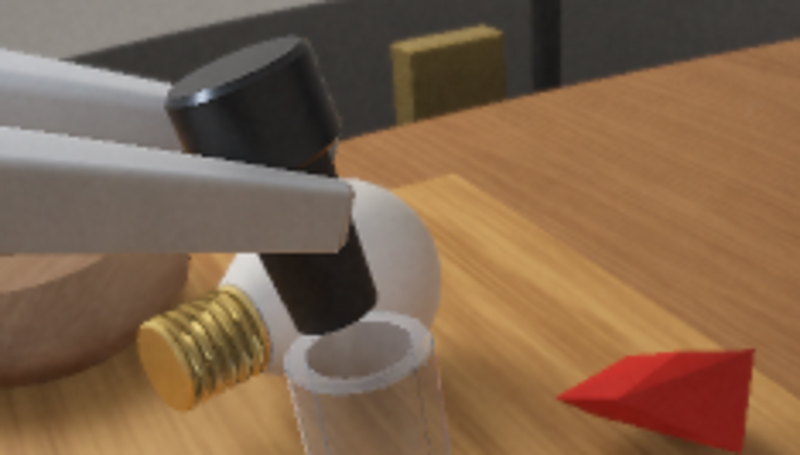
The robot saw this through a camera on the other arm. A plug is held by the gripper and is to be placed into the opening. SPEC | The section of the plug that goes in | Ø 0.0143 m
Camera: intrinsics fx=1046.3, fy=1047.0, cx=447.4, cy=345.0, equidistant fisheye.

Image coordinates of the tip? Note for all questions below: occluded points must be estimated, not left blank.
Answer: (336, 310)
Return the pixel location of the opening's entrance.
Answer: (358, 348)
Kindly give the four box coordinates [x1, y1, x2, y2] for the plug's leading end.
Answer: [295, 286, 378, 335]
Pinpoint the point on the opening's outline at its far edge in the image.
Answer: (352, 323)
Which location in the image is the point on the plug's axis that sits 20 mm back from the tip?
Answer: (282, 182)
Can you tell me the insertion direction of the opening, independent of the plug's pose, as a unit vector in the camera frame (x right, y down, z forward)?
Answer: [0.12, 0.85, 0.52]
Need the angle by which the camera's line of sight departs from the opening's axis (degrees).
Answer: 59.6
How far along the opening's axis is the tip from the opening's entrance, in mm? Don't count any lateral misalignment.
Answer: 4.8 mm
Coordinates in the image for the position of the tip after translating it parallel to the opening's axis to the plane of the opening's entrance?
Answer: (342, 340)
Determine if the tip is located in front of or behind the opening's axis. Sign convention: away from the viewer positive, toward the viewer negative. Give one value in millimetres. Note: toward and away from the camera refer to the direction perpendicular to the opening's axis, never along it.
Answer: +3.2
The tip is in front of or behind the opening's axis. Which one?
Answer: Behind
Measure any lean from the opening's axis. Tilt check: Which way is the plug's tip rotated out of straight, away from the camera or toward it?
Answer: The tip is rotated 2.8° toward the camera.
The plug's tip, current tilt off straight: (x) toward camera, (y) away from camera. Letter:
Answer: x
